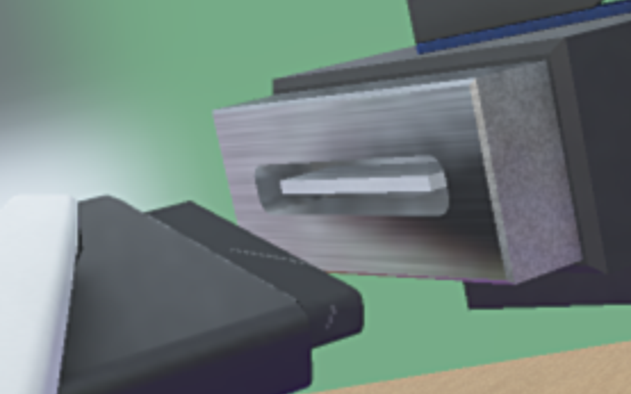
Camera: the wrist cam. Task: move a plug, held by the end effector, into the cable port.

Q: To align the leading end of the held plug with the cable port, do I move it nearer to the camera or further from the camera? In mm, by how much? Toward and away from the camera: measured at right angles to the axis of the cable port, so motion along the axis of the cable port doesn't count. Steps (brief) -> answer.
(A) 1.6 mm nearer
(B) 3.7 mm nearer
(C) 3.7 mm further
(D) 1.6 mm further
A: Leading end at x=270, y=261, cable port at x=342, y=187
Gap along the axis ≈ 7.1 mm
Pushed straight in, it lands at x=335, y=240
Its miss has a component of 22.3 px further from the camera
Scale that way ≈ 6.01 px/mm
Offset = 22.3 / 6.01 = 3.7 mm
Final answer: B
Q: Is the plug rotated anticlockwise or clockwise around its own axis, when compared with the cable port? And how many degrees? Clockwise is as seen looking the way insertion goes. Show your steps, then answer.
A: Across its leading end, its midline runs from x=268, y=239 to x=271, y=283
Matched to the cable port, that would run from x=265, y=238 to x=275, y=284
So it's rolled about 16° clockwise
Final answer: Clockwise, 16 deg
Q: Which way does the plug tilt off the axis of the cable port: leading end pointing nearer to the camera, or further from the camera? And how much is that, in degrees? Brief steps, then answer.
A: Leading end at x=270, y=261
10 mm back along its center line: x=169, y=291
If it were straight, that would be at x=171, y=293
The difference has a component of 1.1 px further from the camera
At about 5.14 px/mm, that's 1.1 / 5.14 = 0.2 mm
Its back end leans asin(0.2 / 10) = 1° that way, so its leading end points nearer to the camera
Final answer: Nearer, 1 deg
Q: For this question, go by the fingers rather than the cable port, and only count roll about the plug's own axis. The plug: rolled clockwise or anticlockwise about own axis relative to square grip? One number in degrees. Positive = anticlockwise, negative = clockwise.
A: 3
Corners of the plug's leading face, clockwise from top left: x=187, y=196, x=365, y=290, x=367, y=337, x=191, y=237
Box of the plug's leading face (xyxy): [187, 196, 367, 337]
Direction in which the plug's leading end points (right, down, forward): [0.81, -0.26, 0.53]
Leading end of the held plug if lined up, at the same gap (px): x=275, y=207
